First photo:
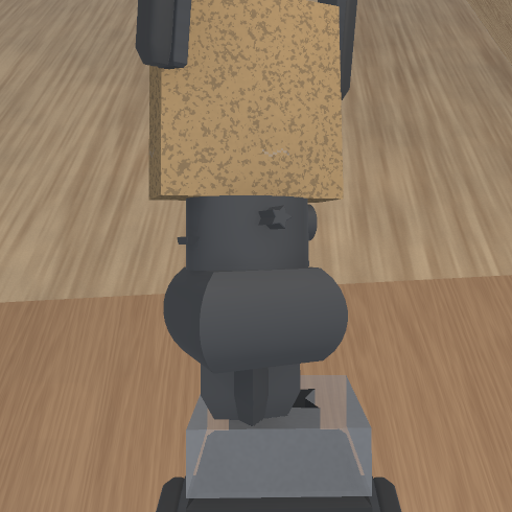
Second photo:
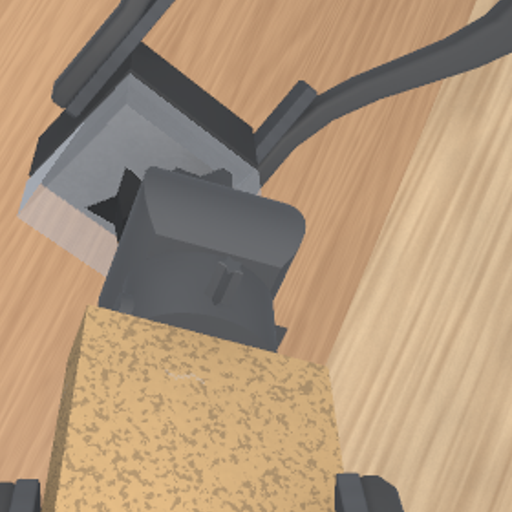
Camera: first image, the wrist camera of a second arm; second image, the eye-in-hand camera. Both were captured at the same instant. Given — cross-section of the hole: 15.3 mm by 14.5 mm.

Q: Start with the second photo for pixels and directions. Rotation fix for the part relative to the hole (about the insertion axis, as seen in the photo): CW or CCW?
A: CW
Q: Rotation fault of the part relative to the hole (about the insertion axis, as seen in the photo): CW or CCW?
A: CCW
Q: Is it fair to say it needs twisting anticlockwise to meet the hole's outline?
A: No
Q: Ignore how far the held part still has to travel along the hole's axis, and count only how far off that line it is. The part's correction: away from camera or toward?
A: Away from the camera.
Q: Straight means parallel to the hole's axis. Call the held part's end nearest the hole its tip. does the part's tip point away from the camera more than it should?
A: no
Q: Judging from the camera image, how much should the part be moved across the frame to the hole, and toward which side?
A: 8.6 mm toward the left
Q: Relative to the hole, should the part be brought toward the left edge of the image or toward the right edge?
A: It should be brought toward the left edge.
